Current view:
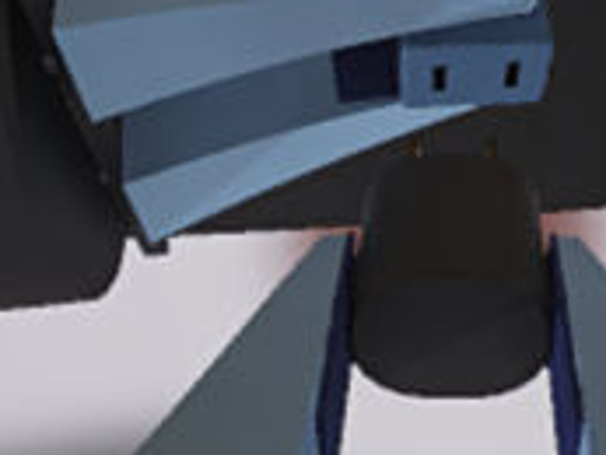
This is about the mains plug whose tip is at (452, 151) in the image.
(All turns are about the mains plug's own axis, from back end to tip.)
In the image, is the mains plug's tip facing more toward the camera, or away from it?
Away
